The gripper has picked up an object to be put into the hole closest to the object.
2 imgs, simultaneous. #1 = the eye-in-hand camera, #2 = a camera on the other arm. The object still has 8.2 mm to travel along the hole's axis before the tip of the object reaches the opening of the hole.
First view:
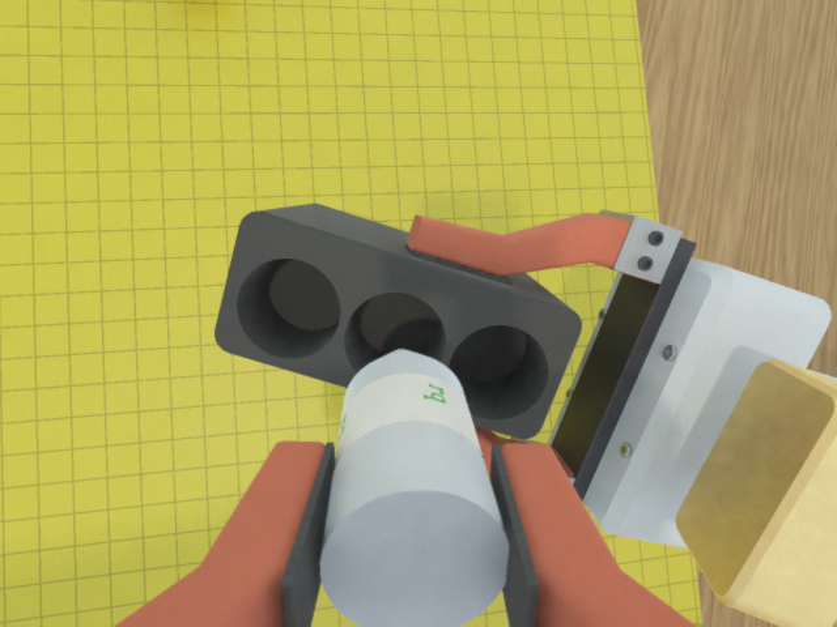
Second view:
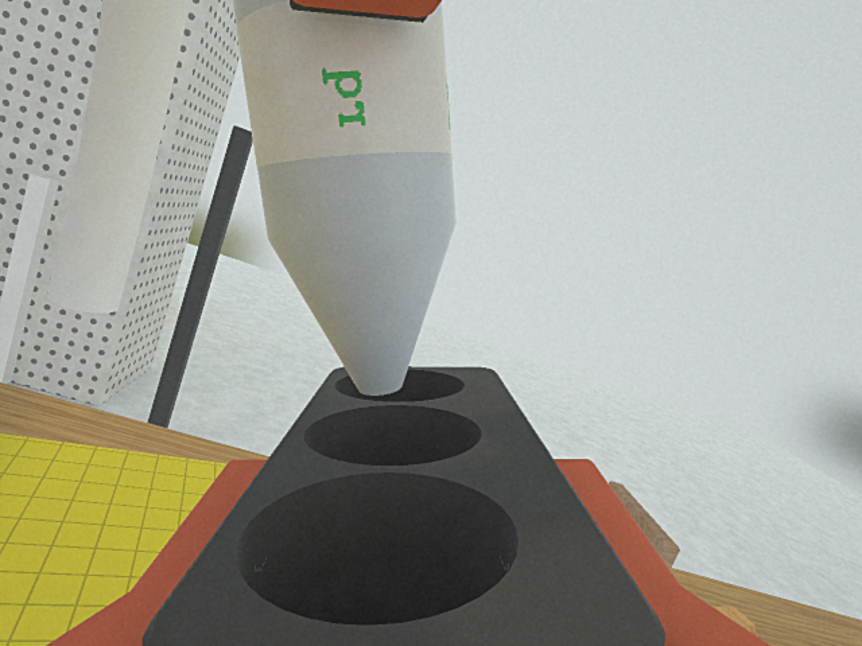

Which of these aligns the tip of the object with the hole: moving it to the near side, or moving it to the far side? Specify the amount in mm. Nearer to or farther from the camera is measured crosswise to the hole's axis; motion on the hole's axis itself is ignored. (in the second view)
far side, 2.7 mm

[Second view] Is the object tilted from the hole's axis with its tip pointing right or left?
right

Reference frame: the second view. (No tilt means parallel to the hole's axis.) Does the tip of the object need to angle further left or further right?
Further left

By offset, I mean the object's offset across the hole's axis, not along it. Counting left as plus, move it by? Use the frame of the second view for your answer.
-2.2 mm

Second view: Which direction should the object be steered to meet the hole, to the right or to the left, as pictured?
It should be steered to the right.

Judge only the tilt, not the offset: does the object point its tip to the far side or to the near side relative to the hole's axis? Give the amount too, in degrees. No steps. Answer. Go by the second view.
far side, 5°

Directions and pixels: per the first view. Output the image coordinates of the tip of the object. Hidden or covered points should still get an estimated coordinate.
(401, 360)

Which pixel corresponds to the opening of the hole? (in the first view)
(395, 342)

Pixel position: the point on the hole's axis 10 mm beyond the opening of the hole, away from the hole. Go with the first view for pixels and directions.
(393, 353)

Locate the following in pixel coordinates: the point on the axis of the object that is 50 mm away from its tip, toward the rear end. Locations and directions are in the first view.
(410, 480)

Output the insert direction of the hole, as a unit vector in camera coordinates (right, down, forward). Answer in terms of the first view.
[0.00, -0.23, 0.97]

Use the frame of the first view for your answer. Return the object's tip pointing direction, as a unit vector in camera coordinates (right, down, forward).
[-0.06, -0.34, 0.94]

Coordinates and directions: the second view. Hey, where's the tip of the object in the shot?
(380, 387)

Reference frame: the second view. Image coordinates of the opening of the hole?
(393, 430)

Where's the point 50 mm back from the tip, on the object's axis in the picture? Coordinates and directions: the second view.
(344, 49)

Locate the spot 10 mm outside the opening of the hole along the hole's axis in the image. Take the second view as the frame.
(393, 372)

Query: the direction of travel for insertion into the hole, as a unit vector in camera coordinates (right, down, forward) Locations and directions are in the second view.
[-0.01, 0.99, 0.13]

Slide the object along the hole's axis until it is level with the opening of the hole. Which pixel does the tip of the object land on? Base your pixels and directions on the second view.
(380, 436)

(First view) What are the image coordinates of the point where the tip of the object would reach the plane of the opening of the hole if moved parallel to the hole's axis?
(402, 351)

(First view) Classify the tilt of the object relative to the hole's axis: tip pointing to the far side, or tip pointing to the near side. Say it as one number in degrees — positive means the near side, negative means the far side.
+6

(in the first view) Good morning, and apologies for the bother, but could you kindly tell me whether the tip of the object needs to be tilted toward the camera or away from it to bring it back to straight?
Away
